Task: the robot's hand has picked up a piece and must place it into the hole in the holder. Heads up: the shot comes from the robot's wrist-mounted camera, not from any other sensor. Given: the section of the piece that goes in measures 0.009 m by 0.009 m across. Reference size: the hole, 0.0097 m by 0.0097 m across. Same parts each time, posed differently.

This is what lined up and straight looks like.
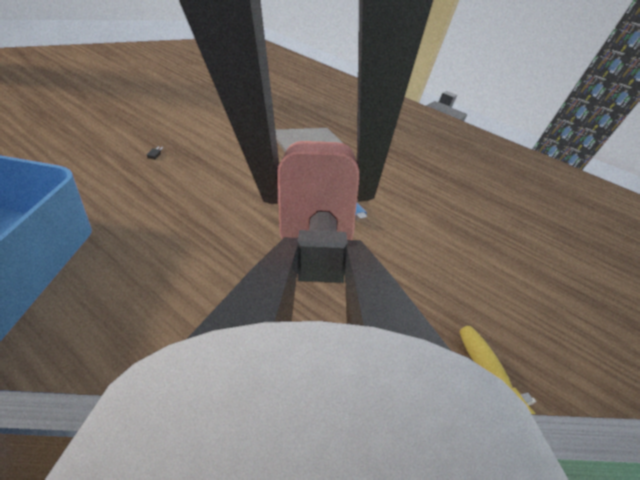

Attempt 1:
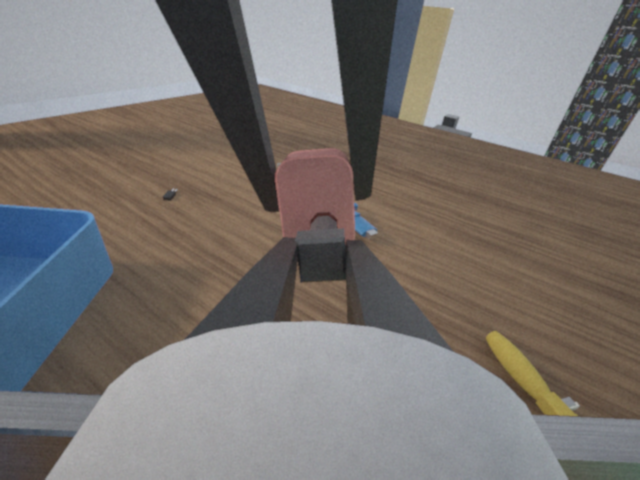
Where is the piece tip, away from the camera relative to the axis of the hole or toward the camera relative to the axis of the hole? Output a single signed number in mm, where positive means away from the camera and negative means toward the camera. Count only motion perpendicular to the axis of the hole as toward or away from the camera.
-0.1
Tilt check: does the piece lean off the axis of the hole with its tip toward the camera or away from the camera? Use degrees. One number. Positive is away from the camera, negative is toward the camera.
0
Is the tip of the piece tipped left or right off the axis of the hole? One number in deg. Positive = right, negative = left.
0
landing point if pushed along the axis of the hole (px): (324, 225)
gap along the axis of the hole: 2.9 mm

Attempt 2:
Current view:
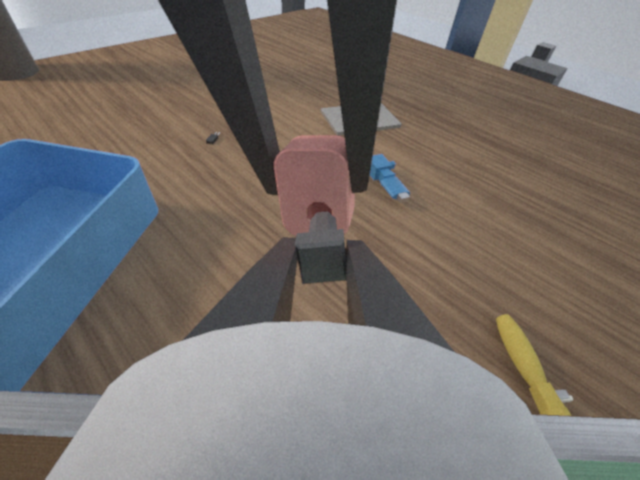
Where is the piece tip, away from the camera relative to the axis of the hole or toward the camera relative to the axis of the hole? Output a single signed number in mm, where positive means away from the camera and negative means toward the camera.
-2.3
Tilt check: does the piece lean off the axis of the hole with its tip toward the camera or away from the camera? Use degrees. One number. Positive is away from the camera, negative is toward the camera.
+9
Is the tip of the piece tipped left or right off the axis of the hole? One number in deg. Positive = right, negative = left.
-8
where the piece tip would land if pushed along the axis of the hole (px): (328, 212)
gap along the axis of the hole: 8.6 mm
